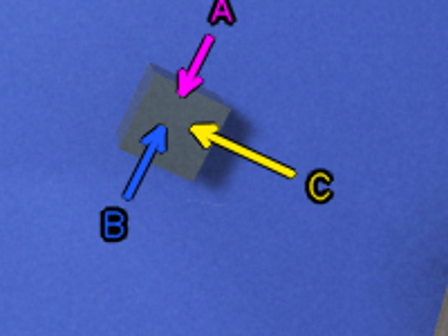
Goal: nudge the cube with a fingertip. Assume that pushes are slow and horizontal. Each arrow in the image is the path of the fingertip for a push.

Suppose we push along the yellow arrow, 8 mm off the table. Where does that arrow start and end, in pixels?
From [291, 174] to [194, 128]

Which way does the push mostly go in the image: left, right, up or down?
left

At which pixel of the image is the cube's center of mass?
[170, 120]

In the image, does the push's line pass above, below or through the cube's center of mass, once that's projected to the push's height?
Through it

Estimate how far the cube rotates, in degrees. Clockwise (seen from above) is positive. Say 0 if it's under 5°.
0
